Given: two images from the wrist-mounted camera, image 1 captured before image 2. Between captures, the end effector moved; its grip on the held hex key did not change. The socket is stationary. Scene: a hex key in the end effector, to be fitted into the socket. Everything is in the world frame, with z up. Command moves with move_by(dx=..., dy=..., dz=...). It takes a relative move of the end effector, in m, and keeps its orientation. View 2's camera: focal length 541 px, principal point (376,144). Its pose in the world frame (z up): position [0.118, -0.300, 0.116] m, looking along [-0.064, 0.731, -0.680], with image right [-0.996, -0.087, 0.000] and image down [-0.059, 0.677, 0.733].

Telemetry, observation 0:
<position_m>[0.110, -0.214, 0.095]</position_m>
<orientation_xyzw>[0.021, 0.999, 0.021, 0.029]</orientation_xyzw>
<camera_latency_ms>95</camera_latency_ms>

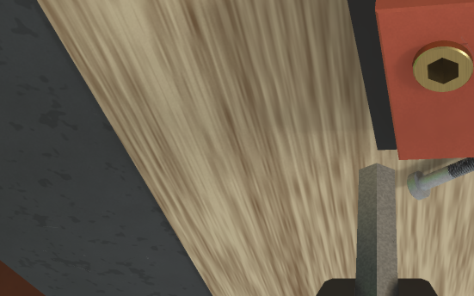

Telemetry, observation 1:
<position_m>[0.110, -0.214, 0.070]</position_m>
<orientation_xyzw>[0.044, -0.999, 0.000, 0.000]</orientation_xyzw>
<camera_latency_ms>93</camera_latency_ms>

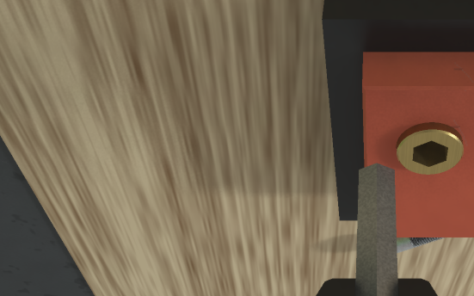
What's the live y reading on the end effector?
-0.214
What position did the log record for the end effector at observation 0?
[0.110, -0.214, 0.095]
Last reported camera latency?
93 ms
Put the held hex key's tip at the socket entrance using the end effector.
move_by(dx=-0.013, dy=0.006, dz=-0.012)
